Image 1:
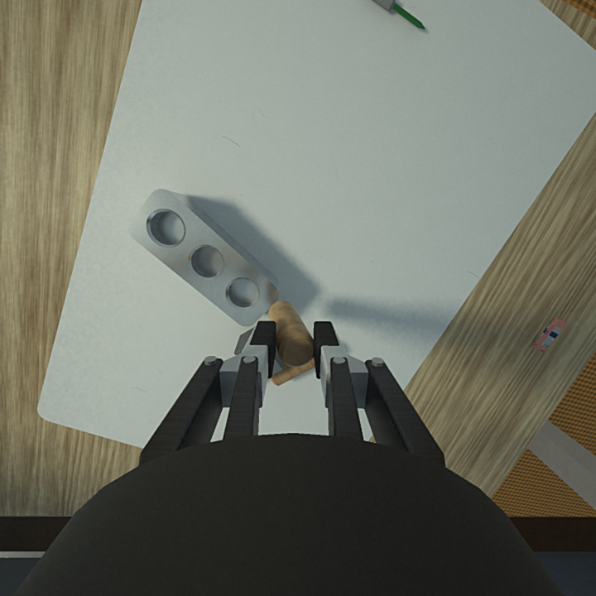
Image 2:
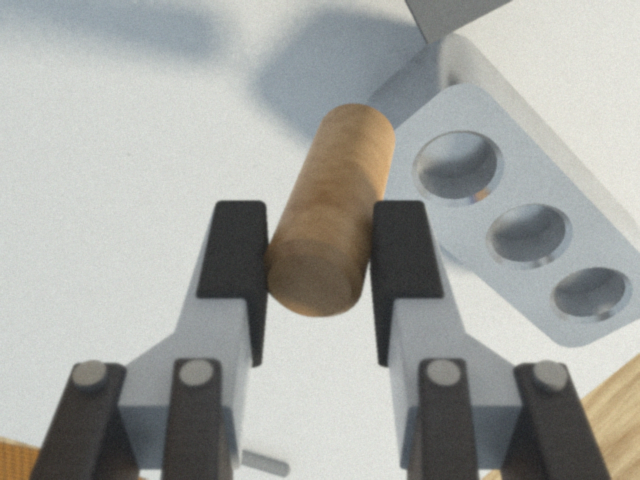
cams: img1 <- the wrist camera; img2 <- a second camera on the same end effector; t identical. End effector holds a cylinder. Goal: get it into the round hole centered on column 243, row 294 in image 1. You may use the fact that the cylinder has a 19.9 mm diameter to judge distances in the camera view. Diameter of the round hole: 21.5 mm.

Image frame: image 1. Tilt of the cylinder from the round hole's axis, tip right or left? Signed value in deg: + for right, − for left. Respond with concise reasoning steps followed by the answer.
Tip at [281, 312]
50 mm back along its center line: [295, 345]
If it were straight, that would be at [282, 345]
The difference has a component of 12.7 px right
At about 1.85 px/mm, that's 12.7 / 1.85 = 6.9 mm
Its rear end leans asin(6.9 / 50) = 8° that way, so its tip points left
Final answer: -8
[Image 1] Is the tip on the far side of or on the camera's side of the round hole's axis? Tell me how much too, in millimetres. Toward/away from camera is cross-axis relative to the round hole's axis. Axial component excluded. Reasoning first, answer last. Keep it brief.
Image 1: tip at [281, 312], round hole at [243, 294]
Image 2: tip at [357, 135], round hole at [457, 170]
Let g be the gap along the axis, d the offset away from image 1's camera, and s the offset to the right in image 1
s ≈ 29.8 mm
In image 1 it looks 0.3 mm out along the axis: 0.31 g + 0.92 d - 0.24 s = 0.3
In image 2 it looks -14.1 mm out along the axis: 0.55 g - 0.73 d - 0.41 s = -14.1
Solving: g = 5.1 mm, d = 6.4 mm
Final answer: far side, 6.4 mm
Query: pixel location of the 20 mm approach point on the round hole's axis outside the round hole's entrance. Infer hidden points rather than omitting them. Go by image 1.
[238, 302]
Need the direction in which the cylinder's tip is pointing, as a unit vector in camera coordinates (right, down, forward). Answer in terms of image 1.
[-0.21, -0.29, 0.93]
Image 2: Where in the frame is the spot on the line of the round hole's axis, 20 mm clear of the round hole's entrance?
[466, 214]
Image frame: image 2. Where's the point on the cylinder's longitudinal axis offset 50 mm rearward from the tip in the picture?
[317, 260]
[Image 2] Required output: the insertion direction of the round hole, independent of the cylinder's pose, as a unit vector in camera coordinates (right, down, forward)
[0.06, -0.63, 0.77]
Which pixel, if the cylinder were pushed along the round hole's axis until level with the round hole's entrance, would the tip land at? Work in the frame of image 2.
[357, 125]
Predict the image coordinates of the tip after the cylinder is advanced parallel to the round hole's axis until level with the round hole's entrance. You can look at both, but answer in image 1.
[281, 310]
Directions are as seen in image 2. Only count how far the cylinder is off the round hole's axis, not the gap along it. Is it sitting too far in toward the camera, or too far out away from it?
Too far in toward the camera
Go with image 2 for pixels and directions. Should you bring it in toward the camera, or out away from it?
Out away from it
